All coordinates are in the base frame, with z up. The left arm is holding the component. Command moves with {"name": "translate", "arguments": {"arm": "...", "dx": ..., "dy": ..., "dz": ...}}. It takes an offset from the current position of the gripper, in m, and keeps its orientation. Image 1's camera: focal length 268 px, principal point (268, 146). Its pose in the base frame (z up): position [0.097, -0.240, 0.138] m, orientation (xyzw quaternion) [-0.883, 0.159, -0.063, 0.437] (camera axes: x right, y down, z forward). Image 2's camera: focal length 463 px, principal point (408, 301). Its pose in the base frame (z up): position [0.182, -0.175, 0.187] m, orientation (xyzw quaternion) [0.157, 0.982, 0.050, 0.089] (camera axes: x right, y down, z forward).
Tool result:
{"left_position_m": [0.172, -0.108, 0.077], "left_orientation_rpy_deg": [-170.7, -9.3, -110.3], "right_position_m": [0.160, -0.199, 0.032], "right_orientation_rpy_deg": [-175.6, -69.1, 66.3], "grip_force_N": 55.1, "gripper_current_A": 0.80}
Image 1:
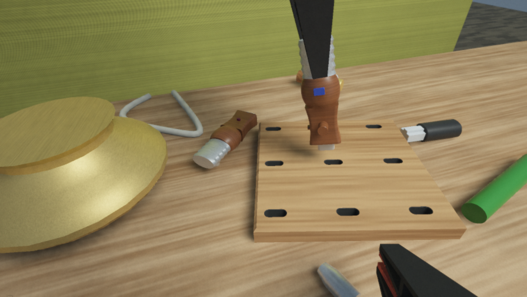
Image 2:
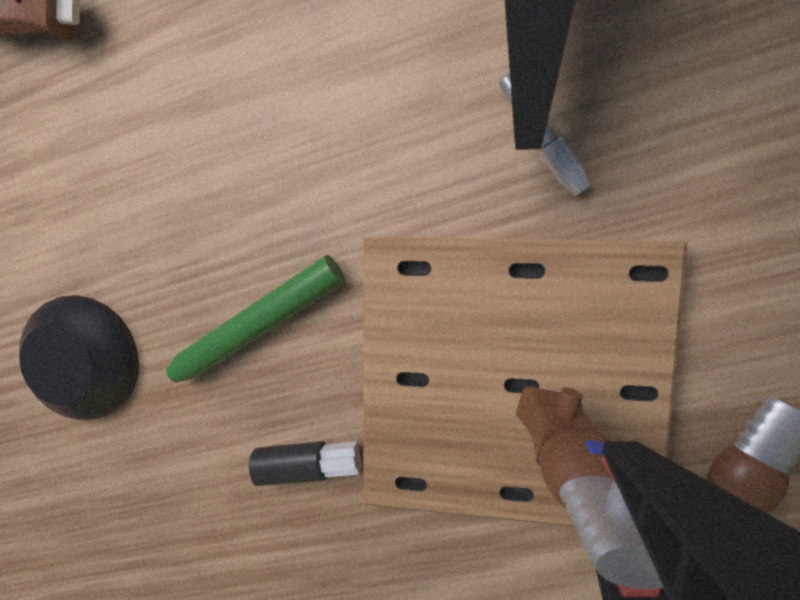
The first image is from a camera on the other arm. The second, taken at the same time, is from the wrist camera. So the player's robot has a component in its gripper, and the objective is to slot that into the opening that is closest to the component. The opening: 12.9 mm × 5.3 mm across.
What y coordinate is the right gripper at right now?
-0.199 m
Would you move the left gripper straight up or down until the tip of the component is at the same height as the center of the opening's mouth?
{"name": "translate", "arguments": {"arm": "left", "dx": 0.000, "dy": 0.000, "dz": -0.012}}
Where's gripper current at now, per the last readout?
0.80 A
